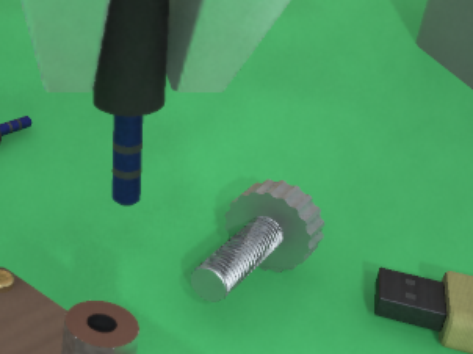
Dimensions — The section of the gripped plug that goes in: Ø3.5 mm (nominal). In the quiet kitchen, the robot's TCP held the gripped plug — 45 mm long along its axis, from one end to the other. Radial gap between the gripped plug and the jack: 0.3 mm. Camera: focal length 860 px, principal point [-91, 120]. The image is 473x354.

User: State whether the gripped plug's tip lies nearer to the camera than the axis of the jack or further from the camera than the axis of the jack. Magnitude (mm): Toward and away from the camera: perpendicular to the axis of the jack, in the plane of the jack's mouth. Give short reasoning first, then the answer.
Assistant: Bottom at [126, 200], jack at [101, 323]
Gap along the axis ≈ 18.2 mm
Pushed straight in, it lands at [111, 315]
Its miss has a component of 9.5 px further from the camera
Scale that way ≈ 4.59 px/mm
Offset = 9.5 / 4.59 = 2.1 mm
=> Further, 2.1 mm

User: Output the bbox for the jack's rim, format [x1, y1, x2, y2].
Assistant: [86, 313, 117, 333]

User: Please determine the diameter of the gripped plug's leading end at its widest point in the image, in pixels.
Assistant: 20 px

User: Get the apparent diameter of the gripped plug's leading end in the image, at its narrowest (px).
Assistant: 10 px

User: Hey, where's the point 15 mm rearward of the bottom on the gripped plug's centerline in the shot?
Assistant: [128, 93]

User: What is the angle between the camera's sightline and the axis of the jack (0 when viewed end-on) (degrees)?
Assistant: 52°

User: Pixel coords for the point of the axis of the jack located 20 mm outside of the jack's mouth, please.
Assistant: [117, 195]

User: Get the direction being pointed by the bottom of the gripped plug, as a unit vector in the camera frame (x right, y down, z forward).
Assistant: [0.09, 0.90, 0.43]

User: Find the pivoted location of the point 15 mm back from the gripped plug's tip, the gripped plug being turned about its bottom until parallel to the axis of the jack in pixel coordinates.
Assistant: [139, 93]
